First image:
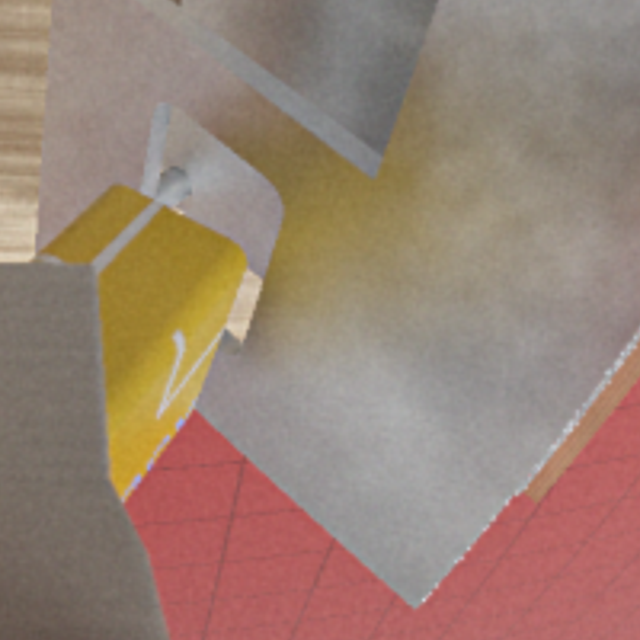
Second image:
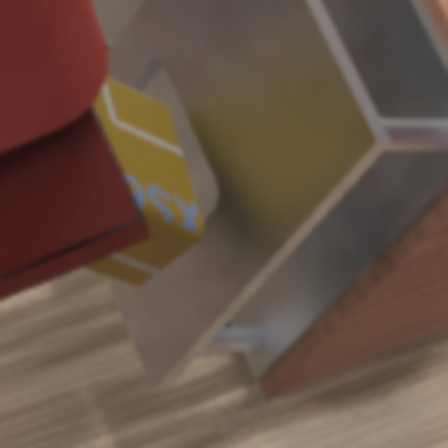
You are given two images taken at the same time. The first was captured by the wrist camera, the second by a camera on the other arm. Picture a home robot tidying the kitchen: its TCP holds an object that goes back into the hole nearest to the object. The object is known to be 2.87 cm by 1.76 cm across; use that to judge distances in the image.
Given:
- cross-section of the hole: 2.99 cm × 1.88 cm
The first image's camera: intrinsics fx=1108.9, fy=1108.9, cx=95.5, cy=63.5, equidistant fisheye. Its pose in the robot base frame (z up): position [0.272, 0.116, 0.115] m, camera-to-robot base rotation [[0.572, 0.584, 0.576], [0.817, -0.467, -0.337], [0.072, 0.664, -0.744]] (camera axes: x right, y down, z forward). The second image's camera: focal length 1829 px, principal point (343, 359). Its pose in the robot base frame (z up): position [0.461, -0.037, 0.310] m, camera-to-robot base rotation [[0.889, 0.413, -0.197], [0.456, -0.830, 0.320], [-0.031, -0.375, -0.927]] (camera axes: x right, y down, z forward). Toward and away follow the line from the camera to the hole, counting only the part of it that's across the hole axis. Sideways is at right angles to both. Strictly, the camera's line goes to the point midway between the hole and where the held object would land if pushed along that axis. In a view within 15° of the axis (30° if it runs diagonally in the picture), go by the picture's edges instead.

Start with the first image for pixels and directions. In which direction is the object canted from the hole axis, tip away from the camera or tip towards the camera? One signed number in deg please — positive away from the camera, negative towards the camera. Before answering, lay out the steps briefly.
If it were straight, the object would be seen about 62° from end-on
It's seen about 46° from end-on
Its tail end leans 62 - 46 = 16° towards the camera, so its tip points away from the camera
So: 16
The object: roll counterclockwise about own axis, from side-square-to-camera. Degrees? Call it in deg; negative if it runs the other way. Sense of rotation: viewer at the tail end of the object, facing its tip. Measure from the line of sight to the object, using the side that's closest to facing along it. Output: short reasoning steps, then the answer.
Across its tip, its midline runs from (85, 270) to (219, 342)
Square to the camera, that would run from (92, 255) to (210, 356)
So it's rolled about 17° counterclockwise
So: 17
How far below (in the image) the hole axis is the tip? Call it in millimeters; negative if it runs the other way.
3.4
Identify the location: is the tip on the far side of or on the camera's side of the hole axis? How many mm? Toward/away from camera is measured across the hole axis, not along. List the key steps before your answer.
The first image: tip at (151, 306), hole at (199, 236)
The second image: tip at (150, 195), hole at (163, 157)
Let g be the gap along the axis, d the offset away from the first image's camera, and s the offset downward in the first image
s ≈ 3.4 mm
In the first image it looks 8.9 mm out along the axis: 0.84 g + 0.54 d - 0.01 s = 8.9
In the second image it looks 6.2 mm across the axis (down is positive): 0.98 d - 0.19 s = 6.2
Solving: g = 6.1 mm, d = 7.0 mm
So: 7.0 mm to the far side
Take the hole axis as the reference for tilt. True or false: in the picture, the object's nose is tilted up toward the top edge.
True
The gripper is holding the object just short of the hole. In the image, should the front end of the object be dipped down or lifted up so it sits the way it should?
down
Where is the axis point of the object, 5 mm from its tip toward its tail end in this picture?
(129, 330)
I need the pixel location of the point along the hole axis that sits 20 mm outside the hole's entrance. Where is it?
(61, 328)
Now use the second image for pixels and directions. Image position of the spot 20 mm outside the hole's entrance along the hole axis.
(62, 157)
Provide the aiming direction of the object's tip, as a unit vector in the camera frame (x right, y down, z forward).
[0.63, 0.23, 0.74]
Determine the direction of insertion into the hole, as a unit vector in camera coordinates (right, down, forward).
[0.75, -0.07, 0.66]
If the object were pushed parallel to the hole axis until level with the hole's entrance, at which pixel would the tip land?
(180, 194)
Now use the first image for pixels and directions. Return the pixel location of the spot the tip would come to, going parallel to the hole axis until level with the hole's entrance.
(189, 279)
